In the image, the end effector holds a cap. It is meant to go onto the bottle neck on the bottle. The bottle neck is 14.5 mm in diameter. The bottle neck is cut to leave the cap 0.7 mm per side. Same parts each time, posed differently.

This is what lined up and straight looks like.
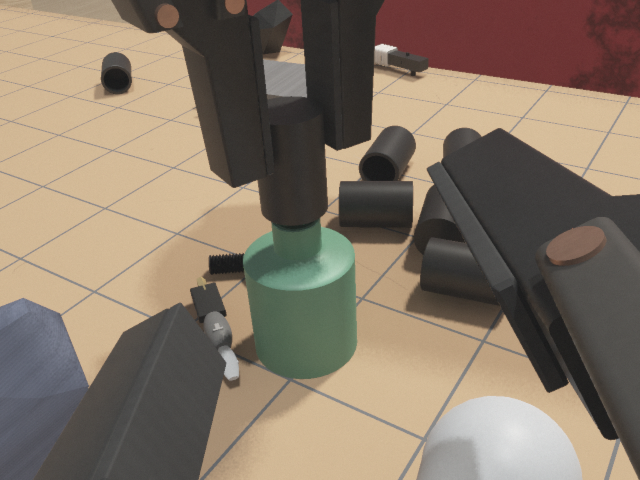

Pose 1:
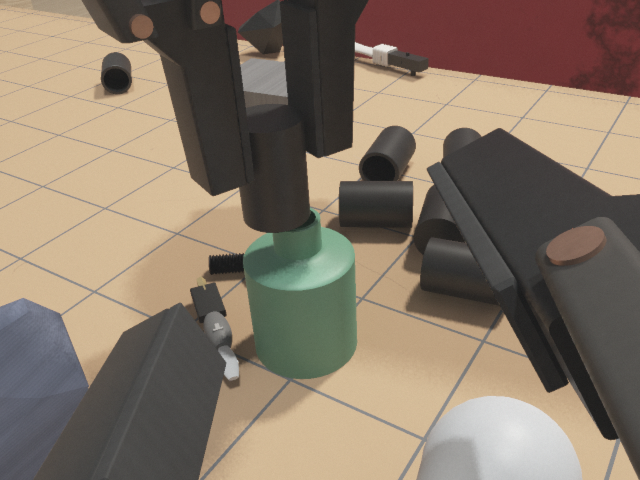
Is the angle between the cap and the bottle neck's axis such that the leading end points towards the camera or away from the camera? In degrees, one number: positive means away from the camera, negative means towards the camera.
0

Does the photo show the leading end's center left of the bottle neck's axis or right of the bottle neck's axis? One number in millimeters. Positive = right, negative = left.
-5.3

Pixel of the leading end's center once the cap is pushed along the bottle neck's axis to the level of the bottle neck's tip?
(277, 220)

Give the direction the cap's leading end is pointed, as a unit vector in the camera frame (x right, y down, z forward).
[0.05, 0.83, 0.56]
